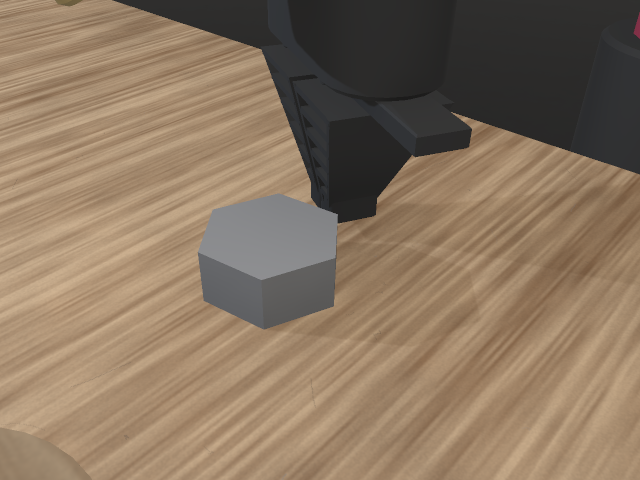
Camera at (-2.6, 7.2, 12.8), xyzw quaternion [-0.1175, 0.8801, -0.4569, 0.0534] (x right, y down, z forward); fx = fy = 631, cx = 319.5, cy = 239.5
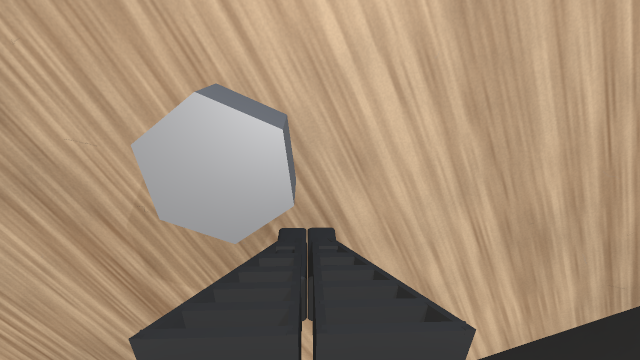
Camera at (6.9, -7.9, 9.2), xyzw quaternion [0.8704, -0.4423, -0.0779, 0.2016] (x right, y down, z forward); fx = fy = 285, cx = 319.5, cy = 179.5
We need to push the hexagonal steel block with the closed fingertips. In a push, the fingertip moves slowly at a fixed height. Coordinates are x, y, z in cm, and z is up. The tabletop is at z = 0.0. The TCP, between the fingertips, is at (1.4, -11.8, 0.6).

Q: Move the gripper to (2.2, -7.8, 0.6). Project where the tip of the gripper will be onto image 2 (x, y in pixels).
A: (220, 174)

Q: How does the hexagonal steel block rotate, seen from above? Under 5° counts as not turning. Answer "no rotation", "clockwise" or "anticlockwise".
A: clockwise
